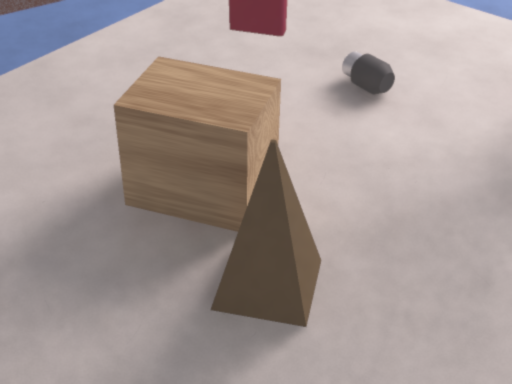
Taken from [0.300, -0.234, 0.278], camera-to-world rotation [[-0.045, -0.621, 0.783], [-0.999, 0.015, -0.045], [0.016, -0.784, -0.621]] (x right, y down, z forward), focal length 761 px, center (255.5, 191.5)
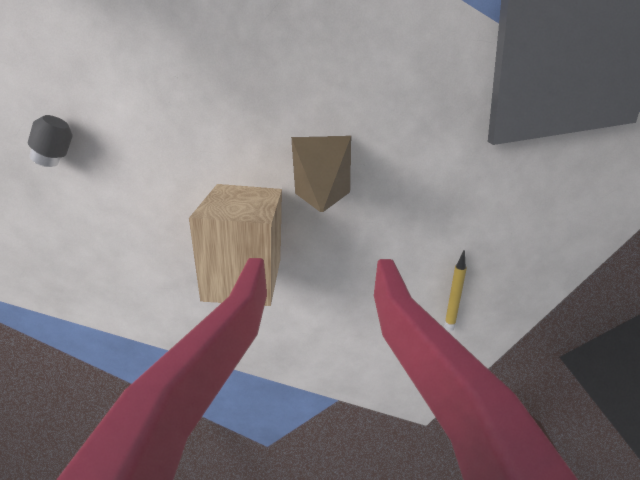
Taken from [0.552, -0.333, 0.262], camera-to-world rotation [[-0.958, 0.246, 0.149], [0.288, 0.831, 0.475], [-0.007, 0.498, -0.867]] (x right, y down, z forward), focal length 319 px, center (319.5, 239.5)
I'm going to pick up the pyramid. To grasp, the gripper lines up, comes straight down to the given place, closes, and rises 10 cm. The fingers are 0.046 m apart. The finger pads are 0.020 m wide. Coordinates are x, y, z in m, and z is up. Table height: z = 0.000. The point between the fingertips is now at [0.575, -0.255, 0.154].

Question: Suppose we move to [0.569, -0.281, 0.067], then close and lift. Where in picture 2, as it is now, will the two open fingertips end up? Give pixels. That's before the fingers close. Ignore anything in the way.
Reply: [281, 158] and [356, 159]

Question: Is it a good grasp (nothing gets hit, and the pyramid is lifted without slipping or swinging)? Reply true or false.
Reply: false

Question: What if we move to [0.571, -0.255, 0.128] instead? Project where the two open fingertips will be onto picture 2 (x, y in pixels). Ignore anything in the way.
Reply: [283, 243] and [377, 244]

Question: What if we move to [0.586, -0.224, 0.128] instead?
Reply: [275, 298] and [360, 299]
